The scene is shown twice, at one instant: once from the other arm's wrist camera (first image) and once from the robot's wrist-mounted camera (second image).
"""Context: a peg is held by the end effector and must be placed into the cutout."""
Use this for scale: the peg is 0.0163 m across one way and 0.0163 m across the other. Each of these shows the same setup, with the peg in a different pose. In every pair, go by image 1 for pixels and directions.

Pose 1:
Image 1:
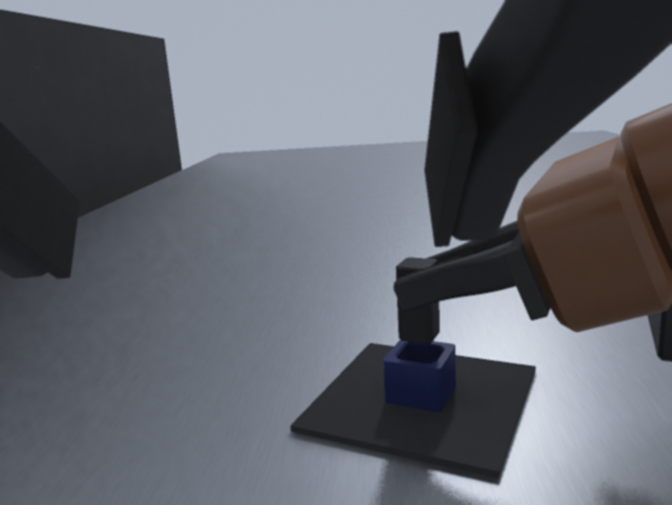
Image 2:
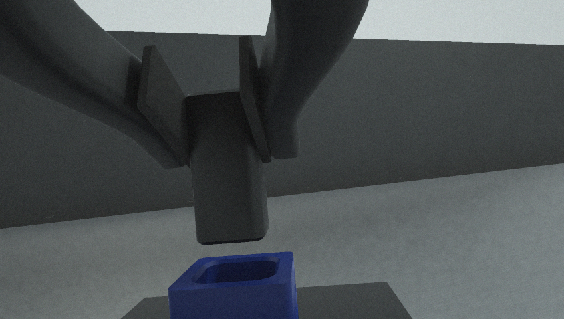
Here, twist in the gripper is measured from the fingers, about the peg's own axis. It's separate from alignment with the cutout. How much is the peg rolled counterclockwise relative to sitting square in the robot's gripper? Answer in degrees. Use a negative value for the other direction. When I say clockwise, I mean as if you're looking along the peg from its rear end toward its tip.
0
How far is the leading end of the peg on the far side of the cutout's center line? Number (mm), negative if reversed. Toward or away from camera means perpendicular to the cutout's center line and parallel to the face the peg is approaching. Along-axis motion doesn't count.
0
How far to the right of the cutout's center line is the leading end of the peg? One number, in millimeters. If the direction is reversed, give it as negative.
0
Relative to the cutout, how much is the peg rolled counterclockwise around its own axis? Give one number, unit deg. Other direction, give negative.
0
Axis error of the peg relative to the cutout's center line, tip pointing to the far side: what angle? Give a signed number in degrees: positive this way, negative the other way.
0
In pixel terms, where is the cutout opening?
(419, 352)
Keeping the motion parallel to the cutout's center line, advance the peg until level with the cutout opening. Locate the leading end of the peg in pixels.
(419, 352)

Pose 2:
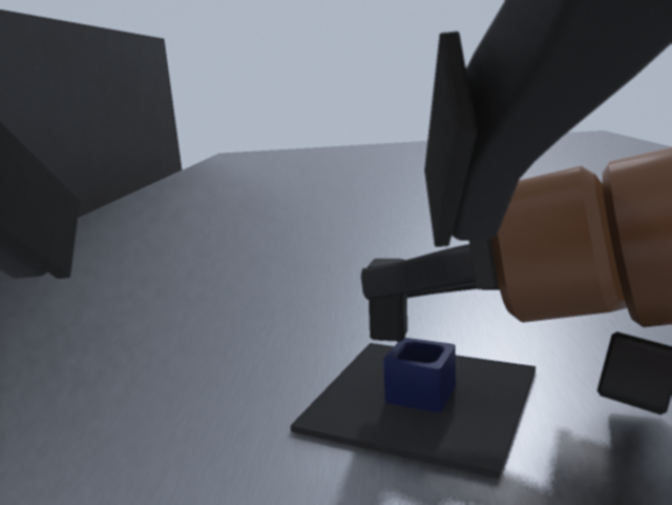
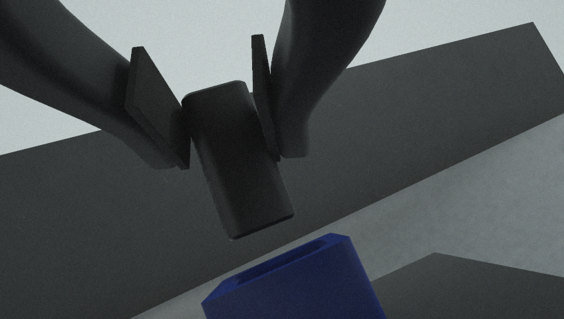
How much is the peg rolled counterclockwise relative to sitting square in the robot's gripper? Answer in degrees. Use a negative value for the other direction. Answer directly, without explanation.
15
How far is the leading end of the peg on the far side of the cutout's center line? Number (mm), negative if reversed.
4
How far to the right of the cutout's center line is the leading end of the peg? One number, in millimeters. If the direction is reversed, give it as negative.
-14
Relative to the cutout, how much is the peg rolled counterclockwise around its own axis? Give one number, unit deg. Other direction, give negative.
11
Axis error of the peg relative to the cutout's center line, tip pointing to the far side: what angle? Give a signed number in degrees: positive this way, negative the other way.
-2
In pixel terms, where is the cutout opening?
(419, 352)
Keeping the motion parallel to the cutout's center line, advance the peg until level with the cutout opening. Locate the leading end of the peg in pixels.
(389, 348)

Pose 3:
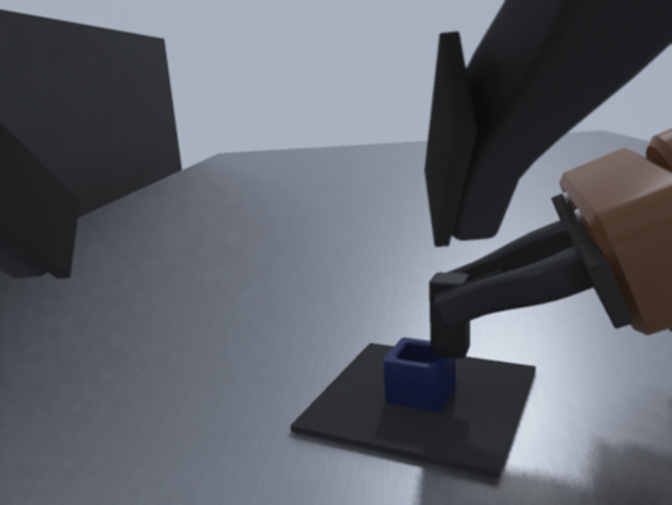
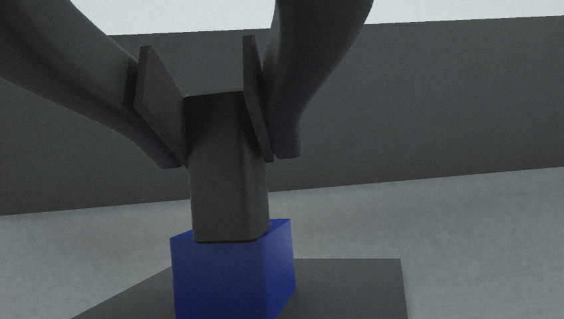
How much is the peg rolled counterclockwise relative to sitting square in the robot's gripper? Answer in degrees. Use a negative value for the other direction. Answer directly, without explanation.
-9
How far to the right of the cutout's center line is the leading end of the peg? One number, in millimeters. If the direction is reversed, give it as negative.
14
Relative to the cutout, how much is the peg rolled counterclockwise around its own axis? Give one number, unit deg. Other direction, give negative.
4
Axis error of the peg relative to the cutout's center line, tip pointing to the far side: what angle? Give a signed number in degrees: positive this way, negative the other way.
-1
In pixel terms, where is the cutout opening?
(419, 352)
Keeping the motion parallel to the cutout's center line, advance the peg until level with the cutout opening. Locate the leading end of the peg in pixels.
(450, 351)
